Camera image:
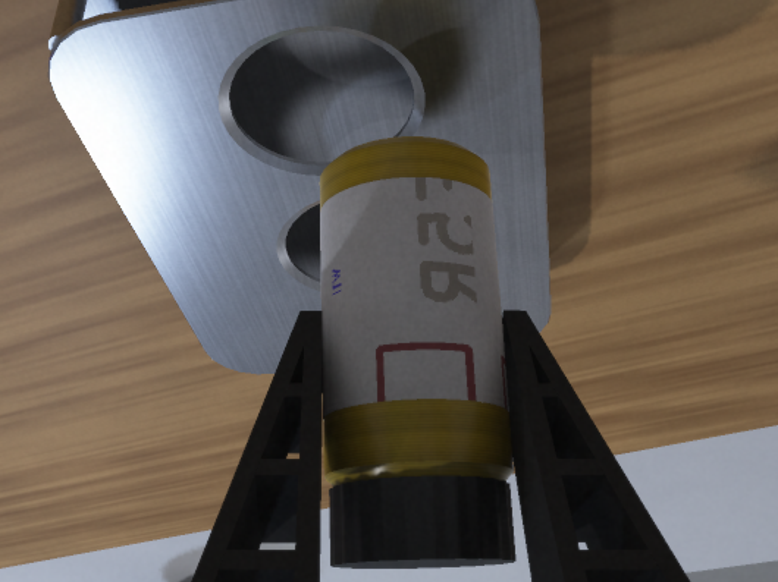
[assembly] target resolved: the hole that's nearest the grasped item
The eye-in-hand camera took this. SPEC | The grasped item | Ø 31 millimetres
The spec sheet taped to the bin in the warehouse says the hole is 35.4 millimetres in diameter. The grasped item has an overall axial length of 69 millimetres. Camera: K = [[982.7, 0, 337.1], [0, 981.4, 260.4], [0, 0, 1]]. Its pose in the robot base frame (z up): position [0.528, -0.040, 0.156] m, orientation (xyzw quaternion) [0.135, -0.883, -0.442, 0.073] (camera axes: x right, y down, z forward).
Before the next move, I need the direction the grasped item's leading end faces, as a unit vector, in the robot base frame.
[0.10, -0.27, -0.96]
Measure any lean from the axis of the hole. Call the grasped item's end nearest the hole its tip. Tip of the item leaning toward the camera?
Yes
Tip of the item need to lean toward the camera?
No
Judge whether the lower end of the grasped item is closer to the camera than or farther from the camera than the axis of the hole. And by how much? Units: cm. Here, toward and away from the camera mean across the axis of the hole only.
0.26 cm farther
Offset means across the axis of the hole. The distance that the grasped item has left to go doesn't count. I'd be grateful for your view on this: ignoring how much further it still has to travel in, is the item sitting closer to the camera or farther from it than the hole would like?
farther
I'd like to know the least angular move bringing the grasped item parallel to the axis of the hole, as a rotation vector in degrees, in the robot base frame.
[16, 6, 0]
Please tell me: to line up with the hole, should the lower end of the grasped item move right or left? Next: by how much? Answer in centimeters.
1.49 cm left
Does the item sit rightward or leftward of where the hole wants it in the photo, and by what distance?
Rightward, 14.9 mm
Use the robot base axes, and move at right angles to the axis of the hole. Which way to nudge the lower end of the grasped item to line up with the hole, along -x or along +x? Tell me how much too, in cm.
1.49 cm +x
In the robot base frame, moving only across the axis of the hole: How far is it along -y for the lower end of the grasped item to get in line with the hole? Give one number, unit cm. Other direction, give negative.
-0.27
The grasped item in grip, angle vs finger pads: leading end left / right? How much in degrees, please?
1° left
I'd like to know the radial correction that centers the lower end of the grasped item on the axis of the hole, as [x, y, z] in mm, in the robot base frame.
[14.9, 2.7, 0.0]
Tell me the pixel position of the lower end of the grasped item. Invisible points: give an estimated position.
[403, 170]
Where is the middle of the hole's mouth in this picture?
[321, 107]
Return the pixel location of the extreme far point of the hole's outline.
[326, 169]
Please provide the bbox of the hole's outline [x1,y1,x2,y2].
[229, 35, 414, 169]
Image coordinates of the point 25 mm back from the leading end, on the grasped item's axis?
[410, 299]
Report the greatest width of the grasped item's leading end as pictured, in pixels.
147
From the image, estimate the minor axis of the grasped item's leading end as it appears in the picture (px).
62
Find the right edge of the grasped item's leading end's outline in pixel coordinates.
[477, 167]
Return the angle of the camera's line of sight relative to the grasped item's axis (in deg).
65
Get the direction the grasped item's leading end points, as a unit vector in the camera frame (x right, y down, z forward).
[-0.02, -0.94, 0.34]
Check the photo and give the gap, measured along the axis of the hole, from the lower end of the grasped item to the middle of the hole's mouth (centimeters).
1.45
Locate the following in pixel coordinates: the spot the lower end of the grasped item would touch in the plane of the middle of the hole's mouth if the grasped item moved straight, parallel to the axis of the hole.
[400, 114]
